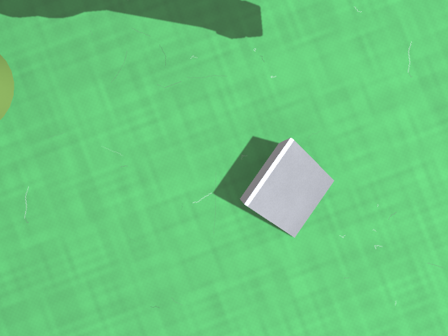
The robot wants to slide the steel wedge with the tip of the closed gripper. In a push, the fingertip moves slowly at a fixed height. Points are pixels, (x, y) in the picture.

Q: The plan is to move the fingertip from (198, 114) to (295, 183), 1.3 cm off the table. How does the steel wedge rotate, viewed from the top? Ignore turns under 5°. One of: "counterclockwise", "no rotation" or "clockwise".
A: clockwise
